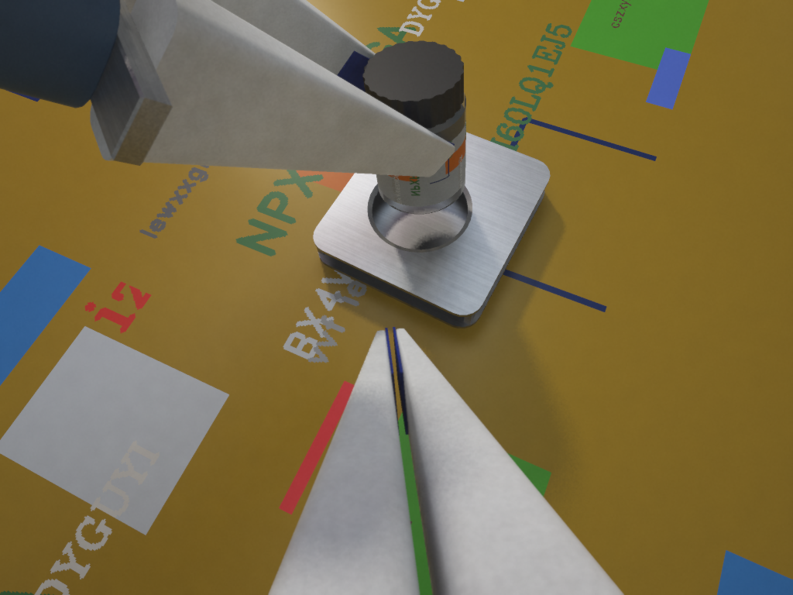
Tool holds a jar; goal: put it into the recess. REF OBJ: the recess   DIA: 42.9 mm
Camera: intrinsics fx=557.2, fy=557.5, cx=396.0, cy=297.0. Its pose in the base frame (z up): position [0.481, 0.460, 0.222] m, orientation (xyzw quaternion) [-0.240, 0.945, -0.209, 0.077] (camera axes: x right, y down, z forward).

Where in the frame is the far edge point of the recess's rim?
(419,168)
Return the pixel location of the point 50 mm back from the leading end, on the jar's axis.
(414,83)
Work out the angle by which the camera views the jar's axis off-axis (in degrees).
46°
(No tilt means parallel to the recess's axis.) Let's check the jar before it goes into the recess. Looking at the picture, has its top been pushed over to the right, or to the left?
Left
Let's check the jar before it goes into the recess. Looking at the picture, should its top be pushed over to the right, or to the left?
Right
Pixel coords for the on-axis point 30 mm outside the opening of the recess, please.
(419,163)
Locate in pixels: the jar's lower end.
(421,185)
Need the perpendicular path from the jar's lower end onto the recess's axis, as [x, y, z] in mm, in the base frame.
[-0.9, 3.7, 0.0]
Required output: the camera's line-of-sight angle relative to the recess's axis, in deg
35°
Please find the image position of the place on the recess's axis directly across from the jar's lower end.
(419,192)
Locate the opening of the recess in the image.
(419,206)
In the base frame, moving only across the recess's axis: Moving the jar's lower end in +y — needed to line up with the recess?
yes
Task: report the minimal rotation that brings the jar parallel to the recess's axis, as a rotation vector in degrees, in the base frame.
[-6, -7, 0]
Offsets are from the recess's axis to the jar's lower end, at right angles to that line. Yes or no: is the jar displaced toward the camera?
No
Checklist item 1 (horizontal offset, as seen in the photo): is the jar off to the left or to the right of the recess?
Right
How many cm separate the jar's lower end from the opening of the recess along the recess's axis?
1.08 cm
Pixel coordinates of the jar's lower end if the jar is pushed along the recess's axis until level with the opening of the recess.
(421,200)
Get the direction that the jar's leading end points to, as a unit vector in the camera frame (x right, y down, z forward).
[0.09, 0.56, 0.82]
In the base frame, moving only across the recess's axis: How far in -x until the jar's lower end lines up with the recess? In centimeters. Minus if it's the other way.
+0.09
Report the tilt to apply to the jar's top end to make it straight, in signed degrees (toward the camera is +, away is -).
+9°
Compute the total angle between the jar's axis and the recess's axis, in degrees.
9°
